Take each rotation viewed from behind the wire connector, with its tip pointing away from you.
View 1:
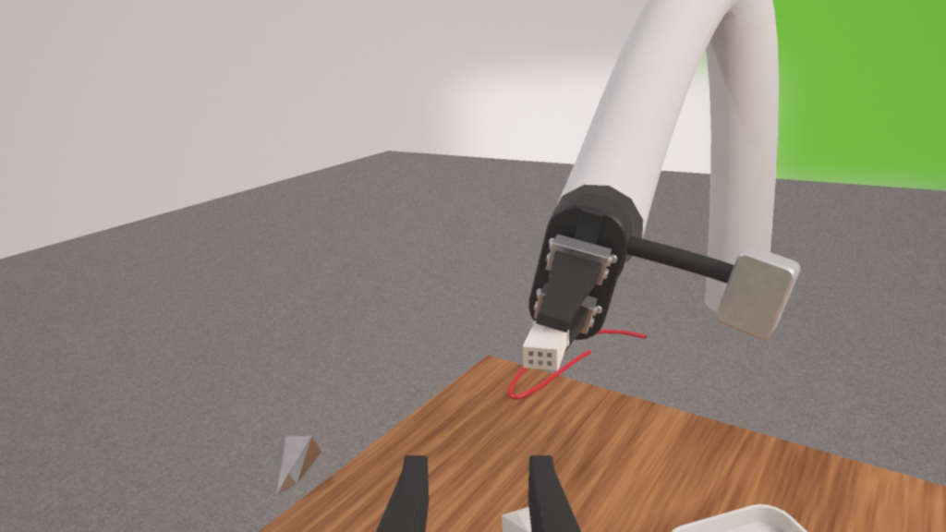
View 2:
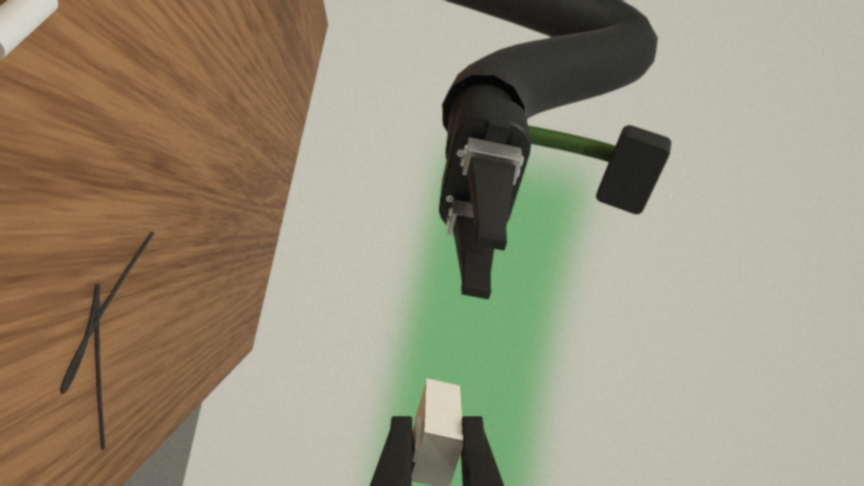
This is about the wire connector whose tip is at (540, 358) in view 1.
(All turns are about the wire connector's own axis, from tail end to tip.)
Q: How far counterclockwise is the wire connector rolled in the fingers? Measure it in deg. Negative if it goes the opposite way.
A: -15
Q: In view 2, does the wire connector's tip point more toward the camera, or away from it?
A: Away
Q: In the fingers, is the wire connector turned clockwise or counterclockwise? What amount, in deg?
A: Clockwise, 15°
